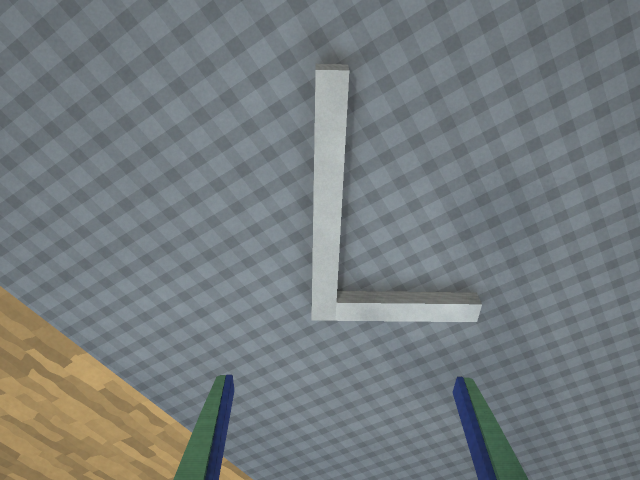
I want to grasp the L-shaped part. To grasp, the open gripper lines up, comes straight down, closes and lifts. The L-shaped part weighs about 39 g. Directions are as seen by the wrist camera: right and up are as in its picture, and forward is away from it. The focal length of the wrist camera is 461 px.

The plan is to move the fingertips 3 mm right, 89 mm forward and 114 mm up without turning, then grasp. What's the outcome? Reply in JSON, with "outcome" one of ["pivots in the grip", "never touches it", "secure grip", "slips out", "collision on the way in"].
{"outcome": "secure grip"}

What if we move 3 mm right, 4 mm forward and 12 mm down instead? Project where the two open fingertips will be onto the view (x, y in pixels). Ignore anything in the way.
[247, 420] and [460, 422]

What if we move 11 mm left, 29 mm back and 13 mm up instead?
[158, 362] and [442, 365]
